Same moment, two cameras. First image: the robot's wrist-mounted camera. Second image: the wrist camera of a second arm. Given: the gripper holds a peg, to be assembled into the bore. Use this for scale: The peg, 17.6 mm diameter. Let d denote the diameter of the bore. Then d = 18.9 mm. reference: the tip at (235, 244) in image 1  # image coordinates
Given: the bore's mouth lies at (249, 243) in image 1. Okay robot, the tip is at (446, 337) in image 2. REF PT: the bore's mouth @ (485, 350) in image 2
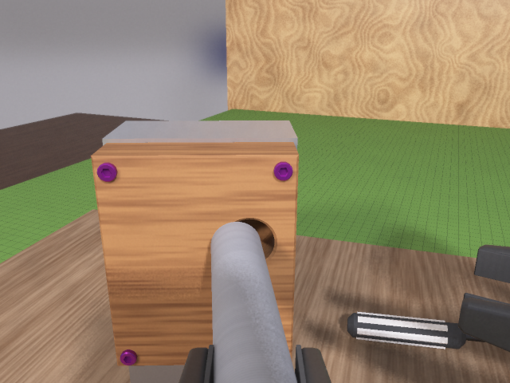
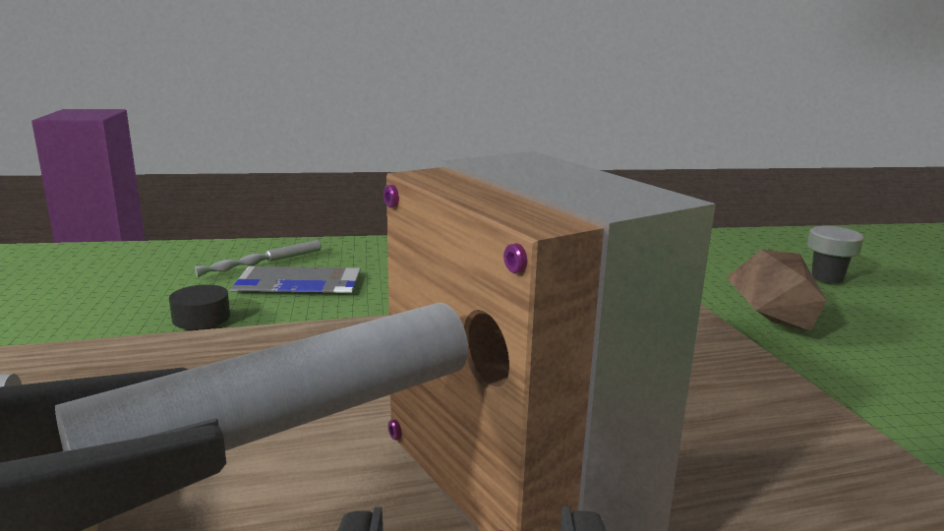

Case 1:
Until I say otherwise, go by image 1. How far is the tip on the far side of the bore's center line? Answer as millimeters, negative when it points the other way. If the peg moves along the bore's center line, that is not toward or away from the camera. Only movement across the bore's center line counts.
-3.6
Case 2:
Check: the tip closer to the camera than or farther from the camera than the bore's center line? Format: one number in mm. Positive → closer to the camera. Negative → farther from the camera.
3.6
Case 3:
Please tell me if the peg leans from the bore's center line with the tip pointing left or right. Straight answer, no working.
Left
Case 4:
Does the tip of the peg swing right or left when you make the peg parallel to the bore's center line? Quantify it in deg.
5° right
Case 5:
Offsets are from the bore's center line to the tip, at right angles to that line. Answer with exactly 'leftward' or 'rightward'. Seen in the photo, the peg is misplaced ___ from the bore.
leftward
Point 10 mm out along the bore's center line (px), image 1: (249, 256)
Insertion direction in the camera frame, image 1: [-0.02, -0.34, 0.94]
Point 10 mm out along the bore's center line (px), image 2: (450, 360)
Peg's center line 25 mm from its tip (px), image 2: (356, 364)
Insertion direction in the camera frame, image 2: [0.84, -0.17, 0.51]
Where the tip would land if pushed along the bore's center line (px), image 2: (474, 330)
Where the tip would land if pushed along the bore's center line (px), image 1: (236, 234)
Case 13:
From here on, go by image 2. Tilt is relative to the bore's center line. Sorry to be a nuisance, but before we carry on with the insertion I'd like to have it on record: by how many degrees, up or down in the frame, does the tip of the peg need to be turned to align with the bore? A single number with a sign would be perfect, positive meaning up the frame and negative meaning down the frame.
-2°
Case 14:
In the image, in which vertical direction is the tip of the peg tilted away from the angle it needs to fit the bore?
Up
